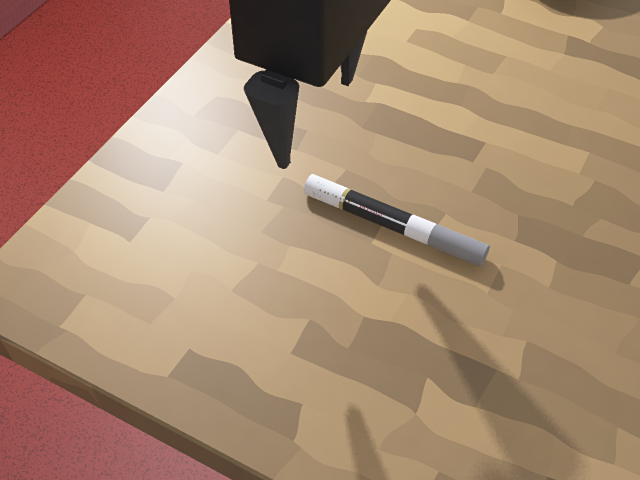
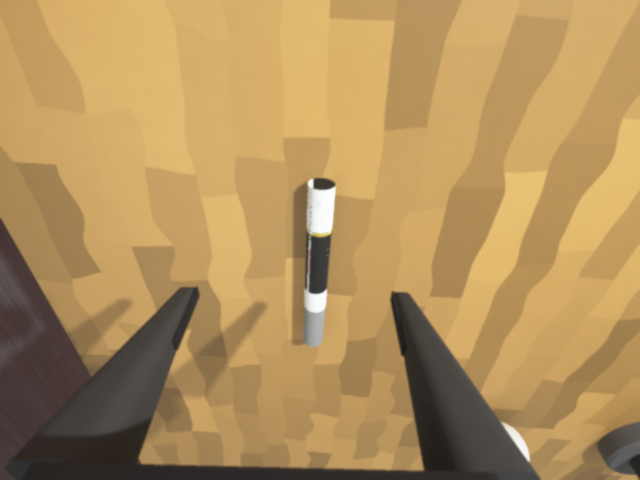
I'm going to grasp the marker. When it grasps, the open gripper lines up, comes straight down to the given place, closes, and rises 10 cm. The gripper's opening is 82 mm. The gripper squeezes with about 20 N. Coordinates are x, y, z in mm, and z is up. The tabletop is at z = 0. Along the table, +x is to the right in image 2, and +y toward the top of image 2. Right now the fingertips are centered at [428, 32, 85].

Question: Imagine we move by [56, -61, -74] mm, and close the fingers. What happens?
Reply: A finger hits the marker on the way in.
